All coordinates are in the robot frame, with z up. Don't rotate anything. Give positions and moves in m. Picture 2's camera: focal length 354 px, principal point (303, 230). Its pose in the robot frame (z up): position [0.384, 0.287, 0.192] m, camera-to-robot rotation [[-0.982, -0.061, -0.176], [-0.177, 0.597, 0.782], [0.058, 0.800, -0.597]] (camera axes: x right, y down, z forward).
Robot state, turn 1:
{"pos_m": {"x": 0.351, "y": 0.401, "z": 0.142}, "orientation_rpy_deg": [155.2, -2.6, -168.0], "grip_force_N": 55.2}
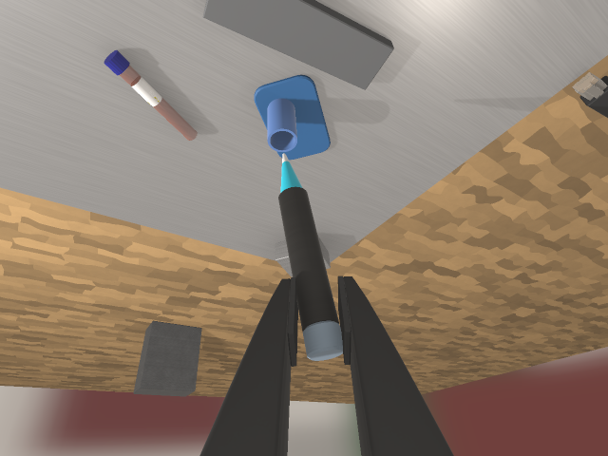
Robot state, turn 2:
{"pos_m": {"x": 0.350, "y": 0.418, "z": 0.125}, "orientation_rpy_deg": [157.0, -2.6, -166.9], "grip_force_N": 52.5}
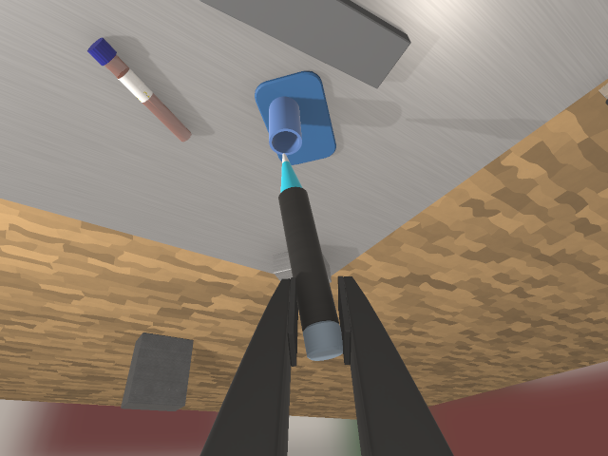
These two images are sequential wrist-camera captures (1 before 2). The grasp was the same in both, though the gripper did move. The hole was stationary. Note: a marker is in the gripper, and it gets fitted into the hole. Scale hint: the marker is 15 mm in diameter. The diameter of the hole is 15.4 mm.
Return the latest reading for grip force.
52.5 N
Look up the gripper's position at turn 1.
{"x": 0.351, "y": 0.401, "z": 0.142}
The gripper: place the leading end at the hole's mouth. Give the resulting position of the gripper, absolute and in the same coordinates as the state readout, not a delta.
{"x": 0.349, "y": 0.416, "z": 0.118}
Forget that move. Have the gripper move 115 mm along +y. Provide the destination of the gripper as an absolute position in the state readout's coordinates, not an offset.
{"x": 0.350, "y": 0.533, "z": 0.125}
